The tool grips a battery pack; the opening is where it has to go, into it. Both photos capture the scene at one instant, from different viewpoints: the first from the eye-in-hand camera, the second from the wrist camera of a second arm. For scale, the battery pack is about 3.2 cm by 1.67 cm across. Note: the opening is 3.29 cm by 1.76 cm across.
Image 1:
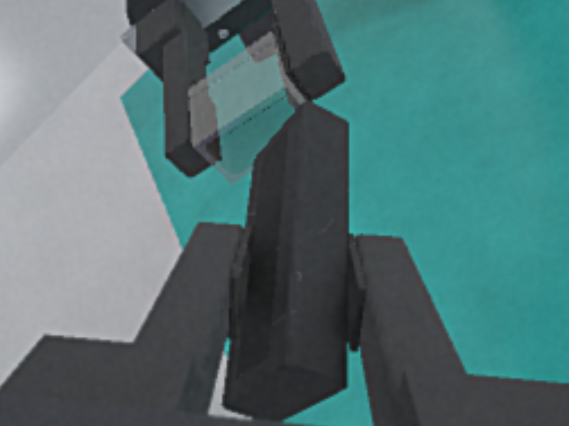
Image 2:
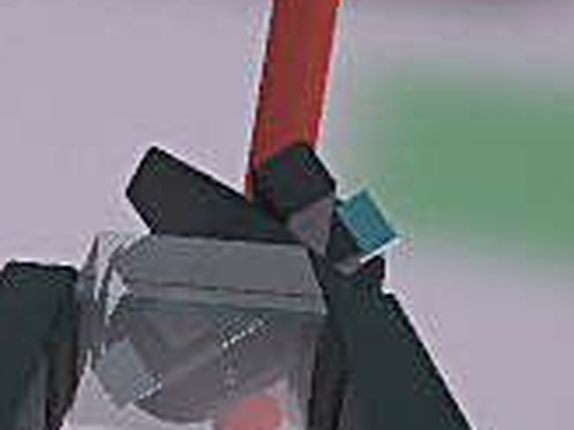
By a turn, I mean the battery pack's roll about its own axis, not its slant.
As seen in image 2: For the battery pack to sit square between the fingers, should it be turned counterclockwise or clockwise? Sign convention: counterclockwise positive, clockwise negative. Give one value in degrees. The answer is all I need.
-30
